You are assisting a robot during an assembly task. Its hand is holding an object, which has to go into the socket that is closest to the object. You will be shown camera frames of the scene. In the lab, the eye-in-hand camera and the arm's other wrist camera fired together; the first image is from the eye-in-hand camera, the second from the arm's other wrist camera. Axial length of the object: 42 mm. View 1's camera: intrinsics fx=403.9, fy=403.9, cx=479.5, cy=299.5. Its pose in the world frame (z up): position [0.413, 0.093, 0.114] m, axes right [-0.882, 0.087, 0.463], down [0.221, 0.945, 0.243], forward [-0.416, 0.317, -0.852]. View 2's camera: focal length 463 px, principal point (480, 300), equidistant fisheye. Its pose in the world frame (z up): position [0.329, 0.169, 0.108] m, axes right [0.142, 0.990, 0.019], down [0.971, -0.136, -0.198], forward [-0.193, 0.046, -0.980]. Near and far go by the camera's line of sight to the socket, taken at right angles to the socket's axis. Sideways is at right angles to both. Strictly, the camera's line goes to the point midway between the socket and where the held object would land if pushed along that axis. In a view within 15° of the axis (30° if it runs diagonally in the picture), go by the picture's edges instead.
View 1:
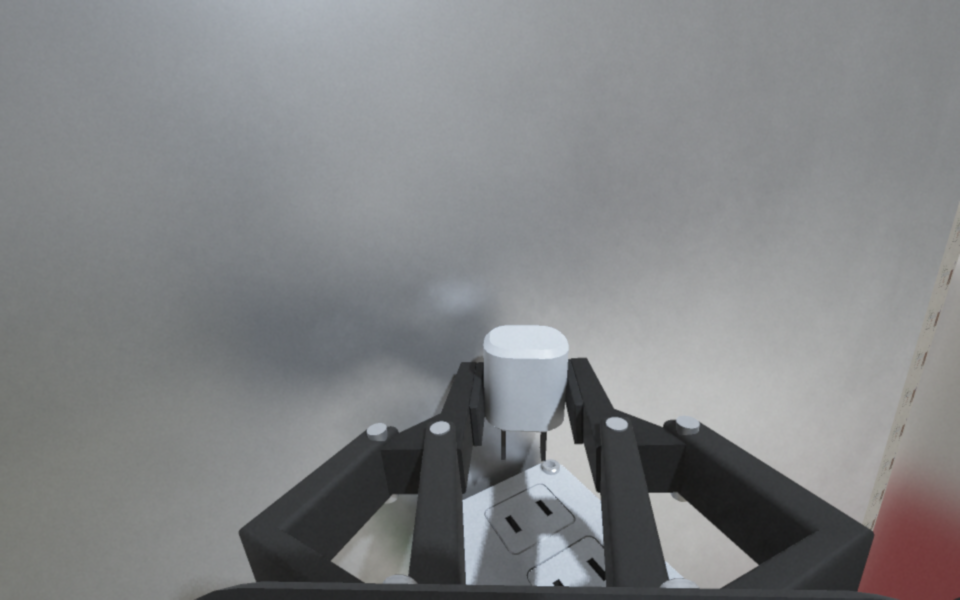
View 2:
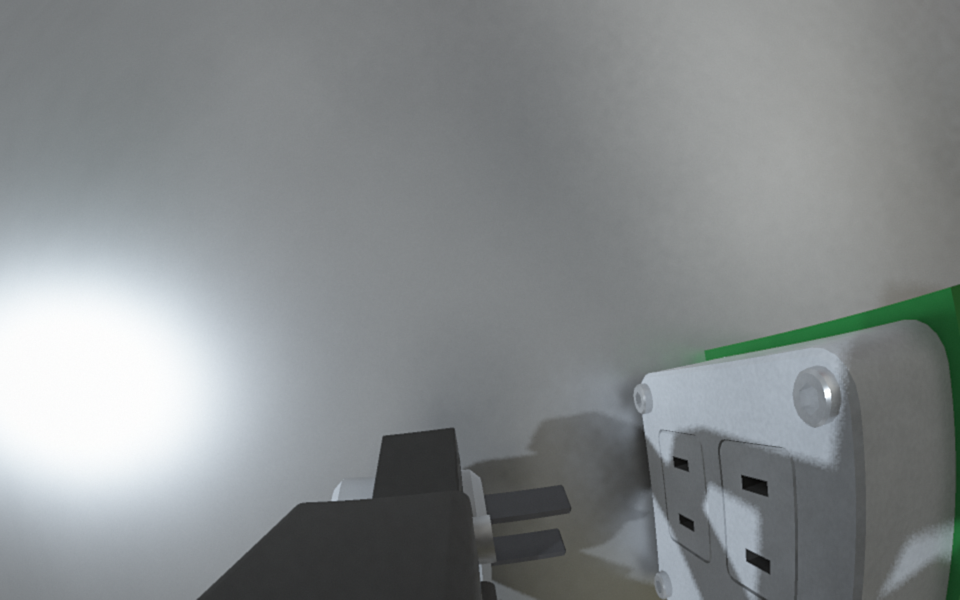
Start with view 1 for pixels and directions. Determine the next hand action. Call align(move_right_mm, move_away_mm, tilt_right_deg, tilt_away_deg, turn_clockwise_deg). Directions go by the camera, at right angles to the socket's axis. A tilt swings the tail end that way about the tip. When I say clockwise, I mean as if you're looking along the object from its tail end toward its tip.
align(0.7, -1.0, -4, 1, -32)
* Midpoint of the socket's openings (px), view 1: (528, 515)
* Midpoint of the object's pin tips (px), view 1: (523, 454)
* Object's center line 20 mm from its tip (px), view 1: (524, 402)
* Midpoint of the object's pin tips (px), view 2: (564, 520)
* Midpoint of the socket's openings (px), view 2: (683, 493)
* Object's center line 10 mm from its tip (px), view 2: (513, 528)
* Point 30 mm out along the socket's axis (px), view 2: (538, 527)
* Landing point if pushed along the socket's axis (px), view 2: (681, 492)
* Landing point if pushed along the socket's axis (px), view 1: (526, 513)

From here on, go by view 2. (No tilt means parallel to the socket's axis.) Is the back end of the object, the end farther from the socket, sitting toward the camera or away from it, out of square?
Toward the camera

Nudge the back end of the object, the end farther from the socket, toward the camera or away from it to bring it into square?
Away from it

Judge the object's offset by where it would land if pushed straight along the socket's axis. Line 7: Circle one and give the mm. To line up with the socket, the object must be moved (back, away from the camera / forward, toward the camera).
Forward, toward the camera, 1 mm

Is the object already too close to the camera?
No
